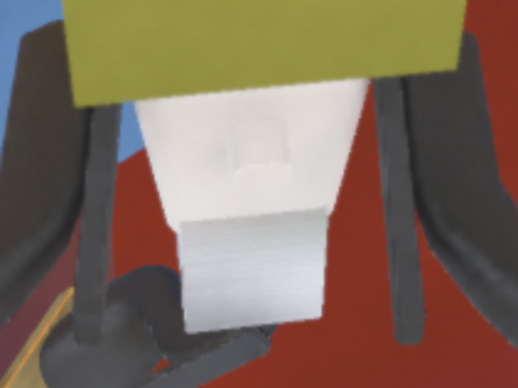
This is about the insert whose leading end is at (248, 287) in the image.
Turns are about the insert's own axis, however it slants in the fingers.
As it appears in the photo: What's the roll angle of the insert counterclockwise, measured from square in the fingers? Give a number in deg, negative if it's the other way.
7
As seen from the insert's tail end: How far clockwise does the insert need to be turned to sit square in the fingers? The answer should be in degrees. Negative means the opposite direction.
7
